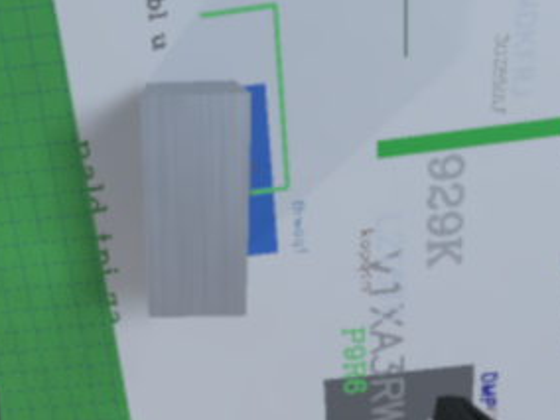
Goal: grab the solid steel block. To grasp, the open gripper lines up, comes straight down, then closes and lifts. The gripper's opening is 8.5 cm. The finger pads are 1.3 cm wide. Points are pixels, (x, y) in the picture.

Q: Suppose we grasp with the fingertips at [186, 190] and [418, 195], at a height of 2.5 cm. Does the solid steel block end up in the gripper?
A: No.
